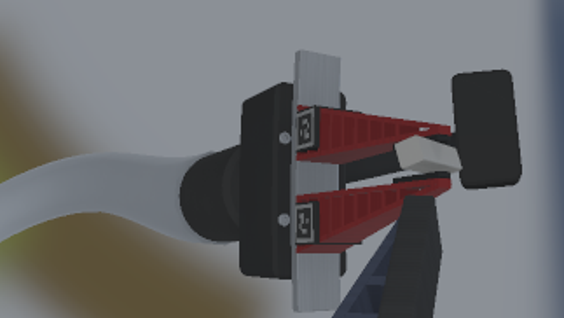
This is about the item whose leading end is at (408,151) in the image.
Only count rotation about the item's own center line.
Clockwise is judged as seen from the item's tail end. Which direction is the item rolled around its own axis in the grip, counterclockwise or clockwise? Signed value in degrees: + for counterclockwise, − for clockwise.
-17
